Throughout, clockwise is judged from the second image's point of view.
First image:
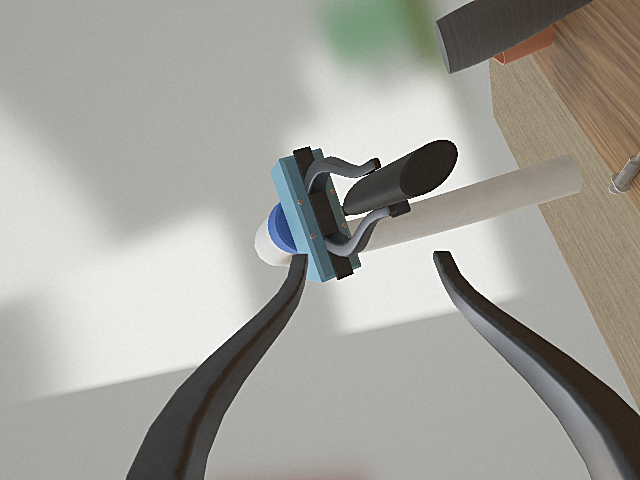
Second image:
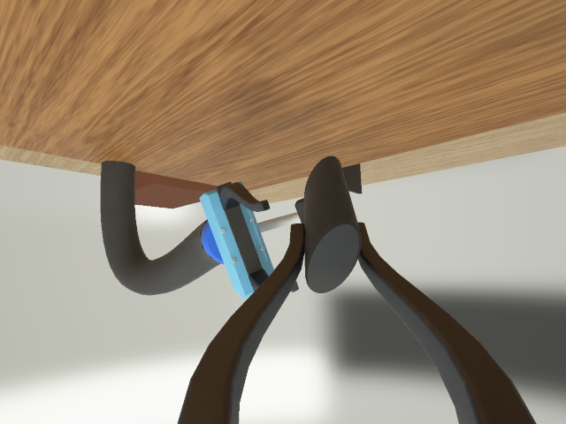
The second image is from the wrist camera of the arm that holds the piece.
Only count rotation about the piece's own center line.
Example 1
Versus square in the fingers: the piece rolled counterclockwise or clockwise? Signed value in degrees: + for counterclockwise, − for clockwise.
-18
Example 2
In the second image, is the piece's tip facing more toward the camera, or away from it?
away
